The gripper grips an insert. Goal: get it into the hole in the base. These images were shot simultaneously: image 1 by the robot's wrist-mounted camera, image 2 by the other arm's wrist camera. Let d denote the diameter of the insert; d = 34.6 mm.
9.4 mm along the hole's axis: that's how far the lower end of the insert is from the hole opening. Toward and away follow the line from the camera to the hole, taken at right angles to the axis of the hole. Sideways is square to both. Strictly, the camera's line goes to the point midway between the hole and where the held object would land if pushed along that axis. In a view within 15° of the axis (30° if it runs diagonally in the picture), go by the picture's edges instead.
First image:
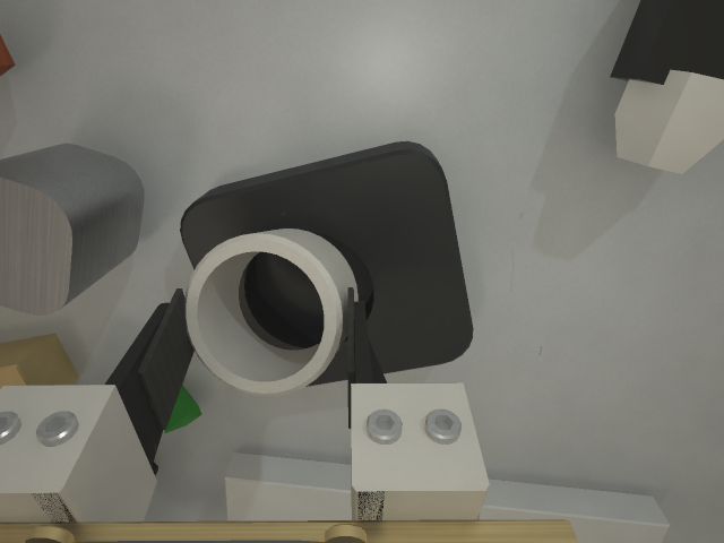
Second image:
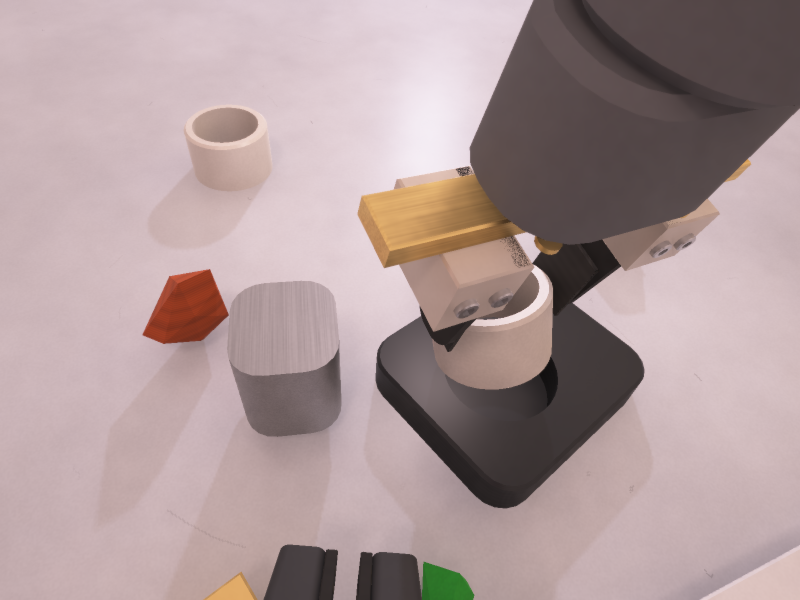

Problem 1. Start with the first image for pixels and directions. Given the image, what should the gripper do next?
Tilt the insert's back end 11 degrees right and 13 degrees away from the camera, pivoting on its leading end. Shift the insert 4 mm right and 2 mm away from the camera. Then guide it straight in.
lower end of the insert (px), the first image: (290, 297)
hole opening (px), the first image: (308, 293)
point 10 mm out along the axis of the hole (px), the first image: (302, 311)
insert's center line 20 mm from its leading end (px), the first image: (262, 315)
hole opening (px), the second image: (500, 369)
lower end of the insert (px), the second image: (491, 346)
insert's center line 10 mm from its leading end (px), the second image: (490, 321)
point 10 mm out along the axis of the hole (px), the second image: (507, 350)
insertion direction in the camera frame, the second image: [-0.06, 0.65, 0.75]
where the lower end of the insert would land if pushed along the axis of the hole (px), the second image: (486, 364)
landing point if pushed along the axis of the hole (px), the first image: (296, 281)
